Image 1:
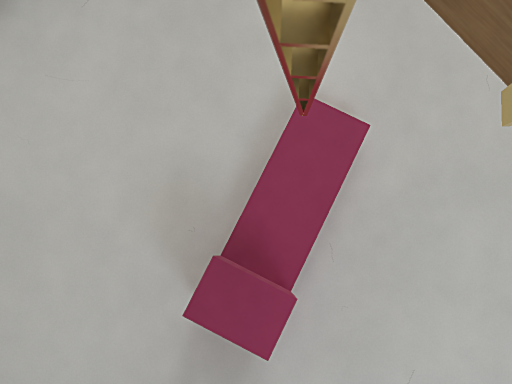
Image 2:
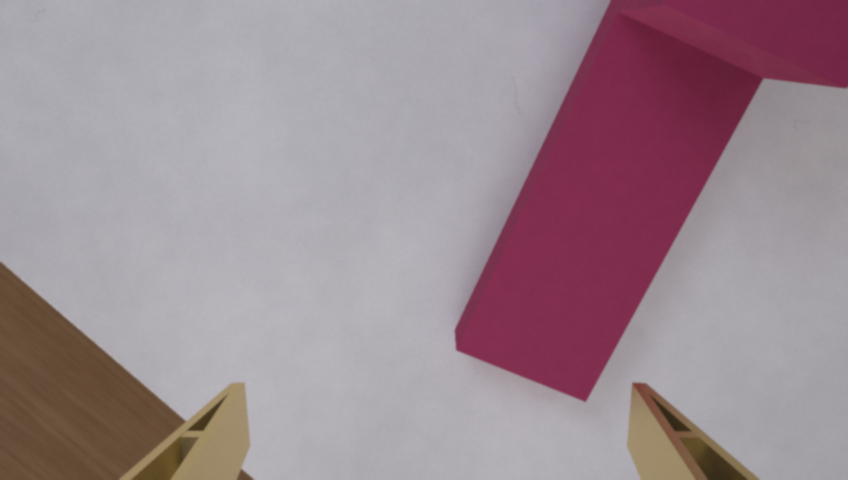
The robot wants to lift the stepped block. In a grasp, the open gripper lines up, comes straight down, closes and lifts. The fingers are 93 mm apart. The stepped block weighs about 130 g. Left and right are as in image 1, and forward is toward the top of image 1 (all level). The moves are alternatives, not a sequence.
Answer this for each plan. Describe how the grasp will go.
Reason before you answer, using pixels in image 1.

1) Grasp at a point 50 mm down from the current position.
Open fingertips: [297, 129] and [453, 137]
Their height above the table: 5 mm
Way in: a finger hits the stepped block at [294, 109].
Answer: A finger hits the stepped block on the way in.

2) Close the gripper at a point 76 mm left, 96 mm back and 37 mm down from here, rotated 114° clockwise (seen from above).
Open fingertips: [205, 382] and [285, 223]
Their height above the table: 18 mm
Way in: clear.
The fingers overlap it by 36 mm from their tips.
Width at the pads: 29 mm
Once gripped, the pads press on it head-on.
Weight: about 130 g
Center of mass: [270, 243], 33 mm horizontally from the middle of where it's gripped
The pads can hold that.
Answer: It's held firmly, and lifts cleanly.
